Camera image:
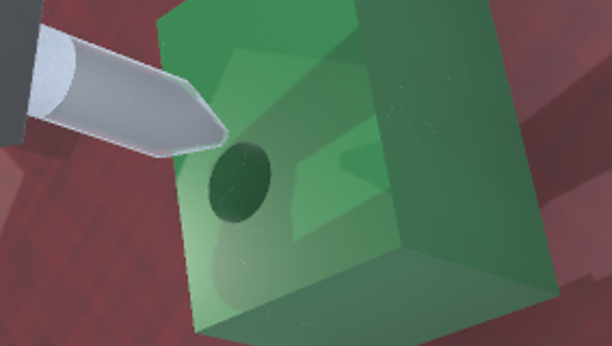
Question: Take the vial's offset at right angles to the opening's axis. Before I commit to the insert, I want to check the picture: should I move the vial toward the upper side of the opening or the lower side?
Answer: Move it toward the lower side in the picture.
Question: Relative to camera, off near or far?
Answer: Near
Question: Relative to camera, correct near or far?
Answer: Far
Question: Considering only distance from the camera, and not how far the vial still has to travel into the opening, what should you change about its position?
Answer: Move it farther from the camera
